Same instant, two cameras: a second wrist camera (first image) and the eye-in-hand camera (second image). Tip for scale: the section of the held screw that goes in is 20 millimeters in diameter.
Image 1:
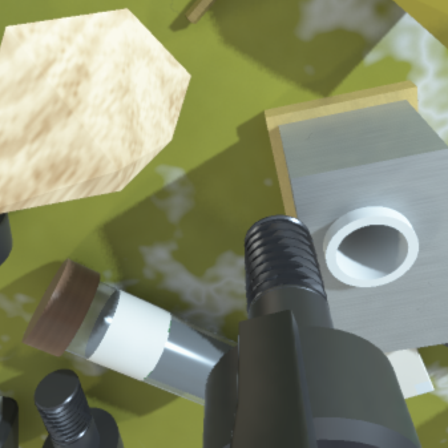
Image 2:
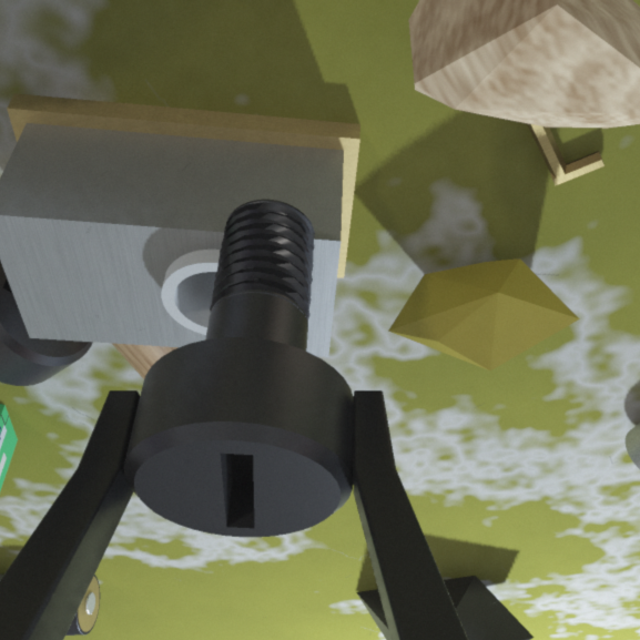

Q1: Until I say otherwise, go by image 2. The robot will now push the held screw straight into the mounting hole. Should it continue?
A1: No. Shift the held screw 0.009 m left and 0.028 m away from the camera. Then guide it straight in.
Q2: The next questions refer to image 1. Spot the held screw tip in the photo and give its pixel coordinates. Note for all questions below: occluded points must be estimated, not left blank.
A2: (277, 240)
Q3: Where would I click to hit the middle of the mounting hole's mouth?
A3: (372, 253)
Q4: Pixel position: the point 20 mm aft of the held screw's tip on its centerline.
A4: (285, 294)
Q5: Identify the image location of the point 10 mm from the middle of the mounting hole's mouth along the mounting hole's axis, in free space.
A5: (382, 277)
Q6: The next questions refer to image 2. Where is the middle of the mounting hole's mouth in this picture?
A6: (218, 302)
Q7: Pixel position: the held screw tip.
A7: (270, 231)
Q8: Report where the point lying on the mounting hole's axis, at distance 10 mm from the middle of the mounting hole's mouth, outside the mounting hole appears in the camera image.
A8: (213, 333)
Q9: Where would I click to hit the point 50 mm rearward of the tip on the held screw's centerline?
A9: (247, 425)
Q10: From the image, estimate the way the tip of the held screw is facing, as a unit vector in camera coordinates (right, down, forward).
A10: [0.00, -0.77, 0.64]
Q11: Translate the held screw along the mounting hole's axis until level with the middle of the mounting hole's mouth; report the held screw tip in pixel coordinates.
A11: (270, 226)
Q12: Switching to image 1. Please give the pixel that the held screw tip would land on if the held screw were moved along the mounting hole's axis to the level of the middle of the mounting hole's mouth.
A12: (277, 236)
